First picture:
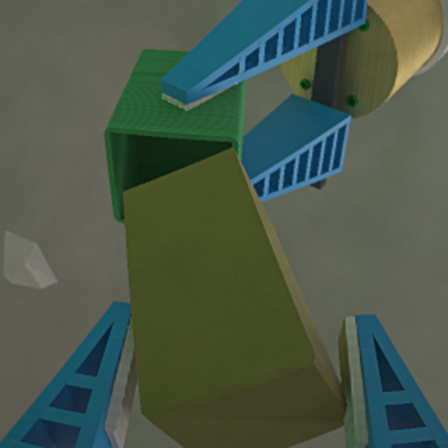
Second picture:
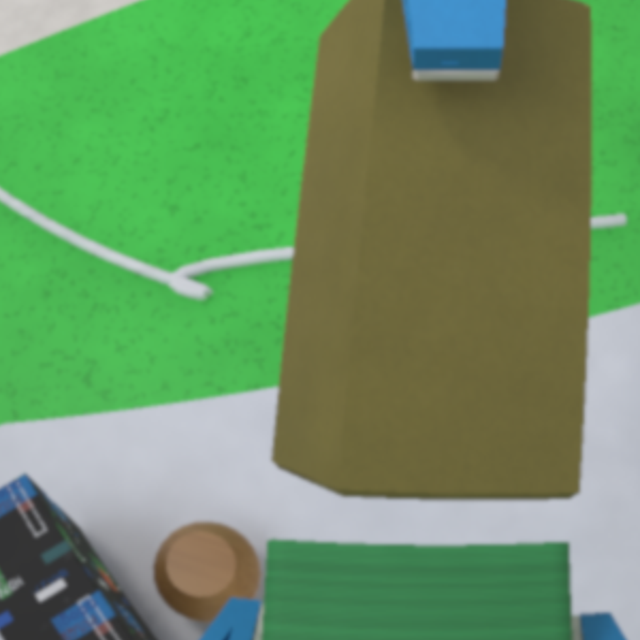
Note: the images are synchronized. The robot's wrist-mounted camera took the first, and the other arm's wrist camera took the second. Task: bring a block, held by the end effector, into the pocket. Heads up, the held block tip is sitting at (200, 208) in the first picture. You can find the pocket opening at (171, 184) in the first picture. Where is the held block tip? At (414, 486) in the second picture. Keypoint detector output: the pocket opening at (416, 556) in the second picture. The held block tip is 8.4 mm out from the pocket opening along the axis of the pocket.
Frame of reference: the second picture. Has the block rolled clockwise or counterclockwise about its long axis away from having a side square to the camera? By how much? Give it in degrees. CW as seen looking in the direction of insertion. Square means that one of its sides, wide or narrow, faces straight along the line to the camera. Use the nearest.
counterclockwise, 23°
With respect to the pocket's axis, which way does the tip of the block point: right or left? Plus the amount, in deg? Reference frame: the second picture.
left, 4°
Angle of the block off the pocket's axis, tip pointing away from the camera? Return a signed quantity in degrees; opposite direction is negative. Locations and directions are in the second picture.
15
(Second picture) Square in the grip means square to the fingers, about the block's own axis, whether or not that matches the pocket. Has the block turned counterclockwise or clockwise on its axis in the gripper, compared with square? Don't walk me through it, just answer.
counterclockwise
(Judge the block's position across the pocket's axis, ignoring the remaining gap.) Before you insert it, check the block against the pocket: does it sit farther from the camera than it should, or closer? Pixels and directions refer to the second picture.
Closer
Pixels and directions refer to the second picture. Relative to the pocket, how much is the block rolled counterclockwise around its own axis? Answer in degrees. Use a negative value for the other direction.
22
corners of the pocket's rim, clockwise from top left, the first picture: (109, 131), (232, 141), (229, 229), (119, 219)
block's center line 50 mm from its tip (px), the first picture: (241, 362)
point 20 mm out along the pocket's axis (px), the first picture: (159, 235)
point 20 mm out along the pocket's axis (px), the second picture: (417, 416)
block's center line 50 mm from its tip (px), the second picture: (441, 114)
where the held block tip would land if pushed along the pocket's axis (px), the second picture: (413, 550)
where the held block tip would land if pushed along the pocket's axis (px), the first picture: (204, 188)
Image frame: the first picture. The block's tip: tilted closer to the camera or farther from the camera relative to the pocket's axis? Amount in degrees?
farther, 6°
